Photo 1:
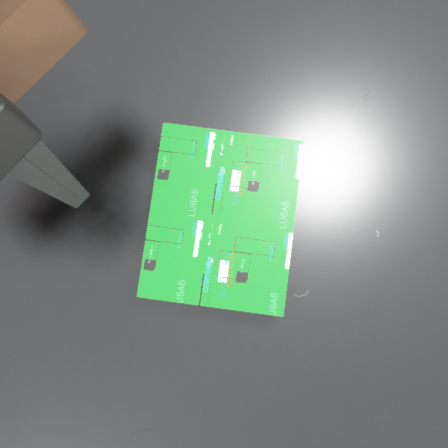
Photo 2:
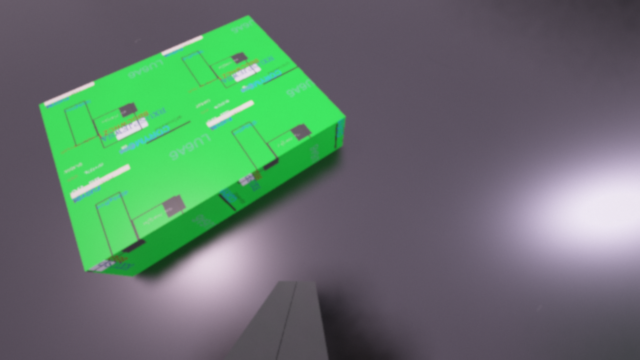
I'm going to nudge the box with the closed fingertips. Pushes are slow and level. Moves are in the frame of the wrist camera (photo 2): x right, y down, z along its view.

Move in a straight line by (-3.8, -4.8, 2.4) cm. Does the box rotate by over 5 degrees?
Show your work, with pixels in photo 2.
The push goes from (297, 287) to (216, 156).
In photo 2, it goes mostly up.
The center of mass is at (199, 126). Projected to the push's height, it's at (193, 118).
The push's line passes through the center of mass.
Pushing up, through the center of mass, slides it with almost no turn.
Answer: No.
